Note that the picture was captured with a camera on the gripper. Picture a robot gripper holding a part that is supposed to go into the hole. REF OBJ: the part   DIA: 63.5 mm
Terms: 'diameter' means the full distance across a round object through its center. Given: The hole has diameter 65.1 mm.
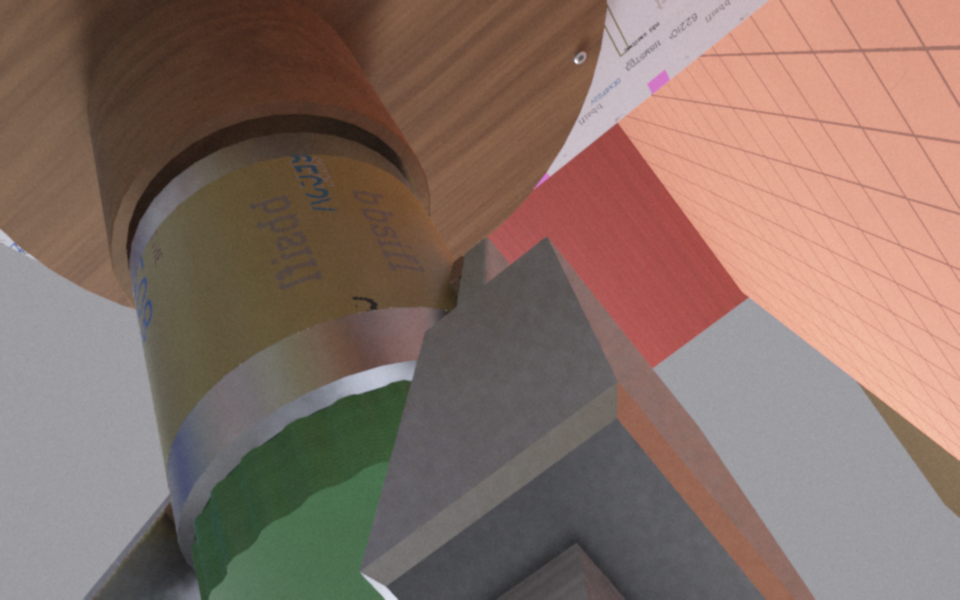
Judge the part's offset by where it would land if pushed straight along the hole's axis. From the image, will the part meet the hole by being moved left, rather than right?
No
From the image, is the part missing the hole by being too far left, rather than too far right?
Yes
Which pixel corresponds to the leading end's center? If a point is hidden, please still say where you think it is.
(283, 252)
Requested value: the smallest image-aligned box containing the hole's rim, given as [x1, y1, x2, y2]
[126, 114, 418, 343]
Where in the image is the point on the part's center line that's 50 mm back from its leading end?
(350, 425)
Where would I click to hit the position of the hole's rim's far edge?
(318, 331)
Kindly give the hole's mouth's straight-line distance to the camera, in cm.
18.0 cm
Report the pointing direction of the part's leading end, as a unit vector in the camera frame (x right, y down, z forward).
[-0.40, -0.67, 0.63]
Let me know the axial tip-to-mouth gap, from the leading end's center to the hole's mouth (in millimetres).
3.5 mm
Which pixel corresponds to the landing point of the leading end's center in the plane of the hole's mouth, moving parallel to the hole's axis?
(280, 242)
